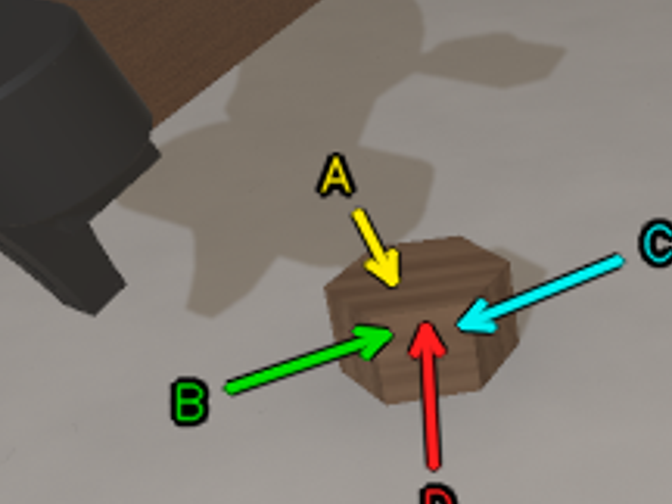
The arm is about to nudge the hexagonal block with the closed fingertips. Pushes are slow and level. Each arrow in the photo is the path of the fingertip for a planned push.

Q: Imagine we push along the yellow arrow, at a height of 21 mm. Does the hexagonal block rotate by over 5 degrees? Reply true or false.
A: true
